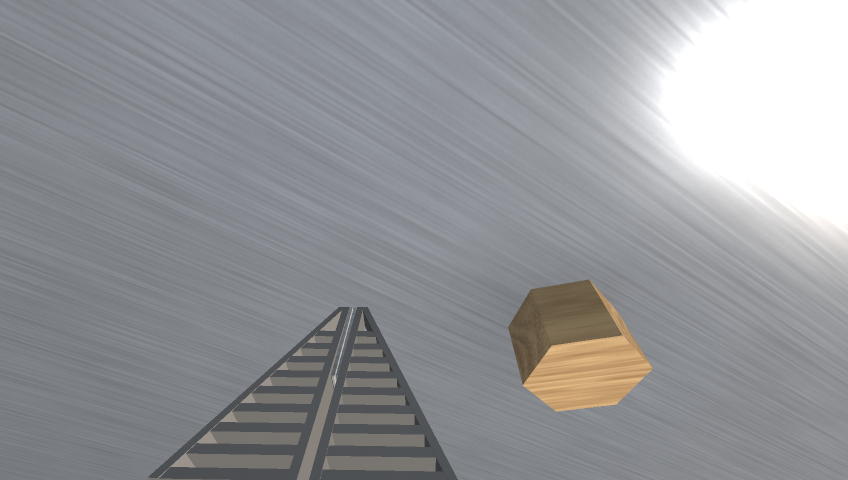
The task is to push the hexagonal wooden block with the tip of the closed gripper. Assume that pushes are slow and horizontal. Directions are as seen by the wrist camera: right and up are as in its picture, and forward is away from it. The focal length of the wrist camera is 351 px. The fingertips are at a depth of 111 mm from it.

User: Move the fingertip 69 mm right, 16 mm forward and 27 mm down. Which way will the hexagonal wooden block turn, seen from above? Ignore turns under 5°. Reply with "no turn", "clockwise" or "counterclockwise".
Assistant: counterclockwise

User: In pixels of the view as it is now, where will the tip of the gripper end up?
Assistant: [554, 379]

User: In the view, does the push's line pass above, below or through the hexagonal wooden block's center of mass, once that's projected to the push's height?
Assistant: Below it

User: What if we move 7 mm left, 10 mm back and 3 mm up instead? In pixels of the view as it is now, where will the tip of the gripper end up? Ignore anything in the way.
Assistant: [324, 311]

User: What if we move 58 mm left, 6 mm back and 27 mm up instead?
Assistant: [157, 229]
